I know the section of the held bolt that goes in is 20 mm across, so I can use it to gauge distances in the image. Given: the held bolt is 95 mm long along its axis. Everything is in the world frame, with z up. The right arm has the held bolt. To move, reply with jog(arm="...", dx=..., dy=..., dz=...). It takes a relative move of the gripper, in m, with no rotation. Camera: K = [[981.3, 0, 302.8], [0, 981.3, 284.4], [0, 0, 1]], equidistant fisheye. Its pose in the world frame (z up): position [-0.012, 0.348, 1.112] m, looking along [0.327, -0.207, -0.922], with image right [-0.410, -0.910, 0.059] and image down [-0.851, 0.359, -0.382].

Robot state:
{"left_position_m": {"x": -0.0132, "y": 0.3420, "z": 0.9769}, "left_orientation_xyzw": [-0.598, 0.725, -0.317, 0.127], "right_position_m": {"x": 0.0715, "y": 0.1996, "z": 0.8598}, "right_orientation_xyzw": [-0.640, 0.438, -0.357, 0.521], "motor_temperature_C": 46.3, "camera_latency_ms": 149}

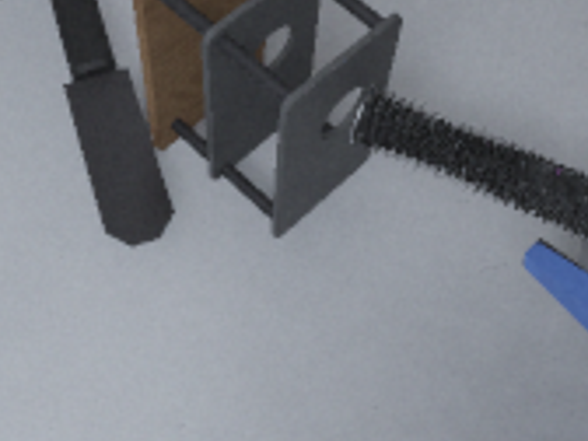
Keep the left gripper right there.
jog(arm="left", dx=0.0000, dy=0.0000, dz=0.0000)
